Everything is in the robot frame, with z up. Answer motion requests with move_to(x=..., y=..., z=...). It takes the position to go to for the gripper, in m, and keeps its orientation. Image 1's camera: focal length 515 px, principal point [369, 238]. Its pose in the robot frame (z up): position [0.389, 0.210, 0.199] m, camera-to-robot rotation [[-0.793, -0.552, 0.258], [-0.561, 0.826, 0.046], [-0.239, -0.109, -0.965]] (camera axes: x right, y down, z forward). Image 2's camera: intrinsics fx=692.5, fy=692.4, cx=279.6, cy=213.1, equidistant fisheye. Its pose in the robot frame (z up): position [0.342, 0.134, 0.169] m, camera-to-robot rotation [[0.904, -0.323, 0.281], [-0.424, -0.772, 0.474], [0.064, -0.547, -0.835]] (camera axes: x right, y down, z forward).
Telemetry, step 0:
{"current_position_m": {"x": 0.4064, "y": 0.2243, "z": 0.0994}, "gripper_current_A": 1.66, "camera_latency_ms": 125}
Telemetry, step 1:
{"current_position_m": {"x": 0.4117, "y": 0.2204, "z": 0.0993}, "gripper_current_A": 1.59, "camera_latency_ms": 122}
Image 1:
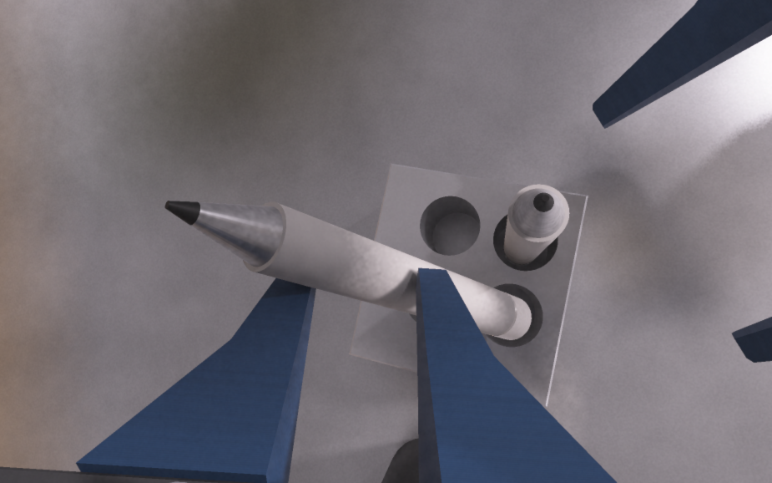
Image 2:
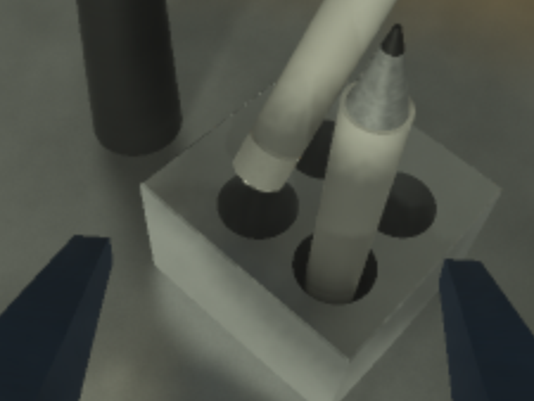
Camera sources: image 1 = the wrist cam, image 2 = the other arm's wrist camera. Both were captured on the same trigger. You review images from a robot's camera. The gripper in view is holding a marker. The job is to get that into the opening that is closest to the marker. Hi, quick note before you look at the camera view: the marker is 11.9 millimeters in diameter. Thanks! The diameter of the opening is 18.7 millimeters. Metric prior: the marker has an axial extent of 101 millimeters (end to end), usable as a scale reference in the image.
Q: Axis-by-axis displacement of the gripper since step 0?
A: {"x": 0.0053, "y": -0.0039, "z": -0.0001}
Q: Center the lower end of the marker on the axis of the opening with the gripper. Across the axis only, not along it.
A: move_to(x=0.4125, y=0.2202, z=0.0993)
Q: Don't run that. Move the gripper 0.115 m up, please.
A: move_to(x=0.4117, y=0.2204, z=0.2143)
